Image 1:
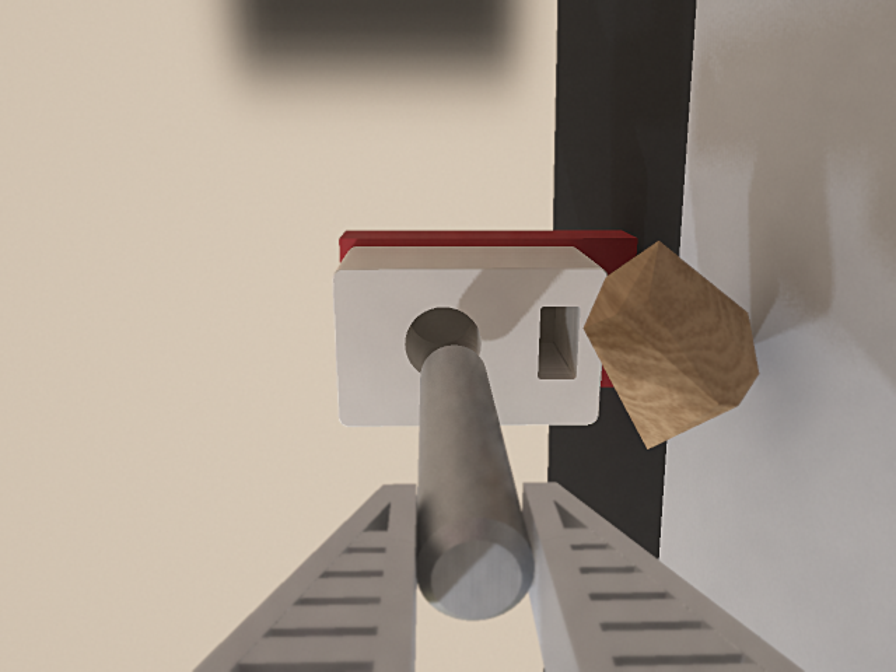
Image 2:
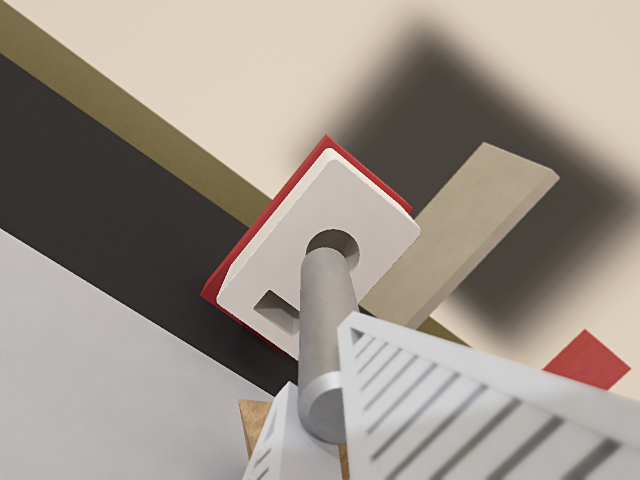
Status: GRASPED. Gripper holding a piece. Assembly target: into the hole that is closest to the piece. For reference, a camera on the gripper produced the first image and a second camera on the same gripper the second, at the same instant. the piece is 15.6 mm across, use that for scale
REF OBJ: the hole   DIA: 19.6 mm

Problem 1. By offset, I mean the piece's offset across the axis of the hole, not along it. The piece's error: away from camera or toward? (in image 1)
Away from the camera.
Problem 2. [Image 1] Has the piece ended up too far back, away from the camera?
Yes
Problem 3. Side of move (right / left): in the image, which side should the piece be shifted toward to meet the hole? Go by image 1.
Left
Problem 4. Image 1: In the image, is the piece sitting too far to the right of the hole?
Yes
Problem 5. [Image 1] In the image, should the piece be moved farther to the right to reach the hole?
No
